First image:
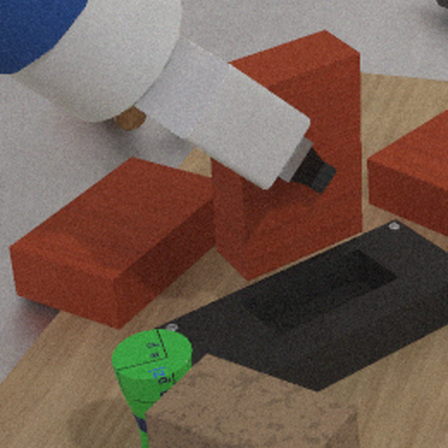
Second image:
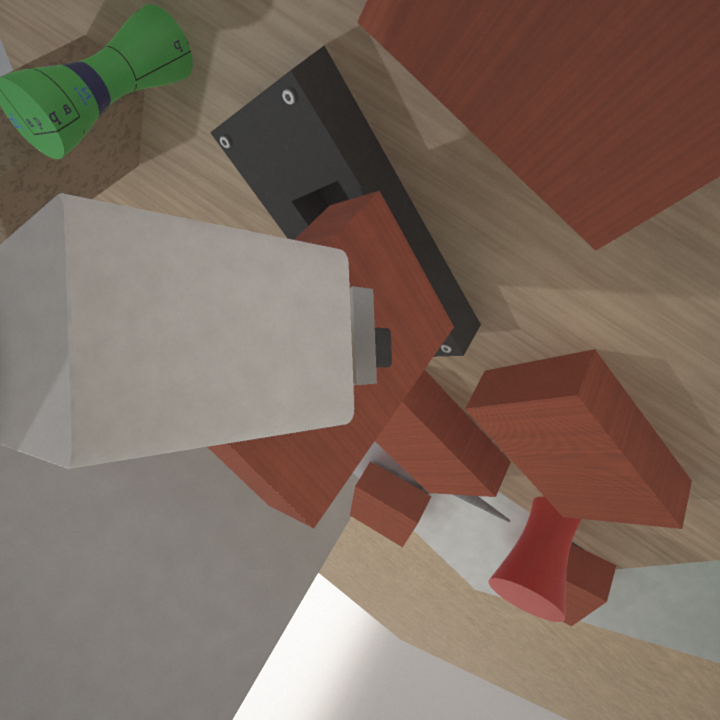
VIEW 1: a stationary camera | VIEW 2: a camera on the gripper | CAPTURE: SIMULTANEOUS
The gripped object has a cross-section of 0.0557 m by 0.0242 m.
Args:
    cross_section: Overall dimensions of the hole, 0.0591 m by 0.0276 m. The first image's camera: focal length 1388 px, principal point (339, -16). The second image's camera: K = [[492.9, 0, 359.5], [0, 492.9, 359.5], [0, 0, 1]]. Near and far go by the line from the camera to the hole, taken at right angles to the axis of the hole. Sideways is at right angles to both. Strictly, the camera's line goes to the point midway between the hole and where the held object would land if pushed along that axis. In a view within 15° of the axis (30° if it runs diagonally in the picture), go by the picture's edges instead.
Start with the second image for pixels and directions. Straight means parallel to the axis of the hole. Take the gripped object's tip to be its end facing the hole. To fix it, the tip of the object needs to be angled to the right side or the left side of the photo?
It needs to be angled to the left side.

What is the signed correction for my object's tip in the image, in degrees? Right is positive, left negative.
-2°

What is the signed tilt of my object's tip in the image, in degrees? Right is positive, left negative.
2°

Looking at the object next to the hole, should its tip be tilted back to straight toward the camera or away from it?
Its tip should be tilted back away from the camera.

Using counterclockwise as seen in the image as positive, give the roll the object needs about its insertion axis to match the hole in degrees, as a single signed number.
2

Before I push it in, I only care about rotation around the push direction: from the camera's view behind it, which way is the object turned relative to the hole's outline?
Clockwise

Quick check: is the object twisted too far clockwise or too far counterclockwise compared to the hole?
clockwise

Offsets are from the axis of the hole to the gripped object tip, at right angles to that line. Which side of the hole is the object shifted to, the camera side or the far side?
The camera side, 20 mm.

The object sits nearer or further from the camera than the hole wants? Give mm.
Nearer, 20 mm.

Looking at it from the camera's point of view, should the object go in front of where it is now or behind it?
behind

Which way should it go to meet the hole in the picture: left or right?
Left

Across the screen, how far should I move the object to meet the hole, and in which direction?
13 mm to the left

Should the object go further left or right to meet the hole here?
left
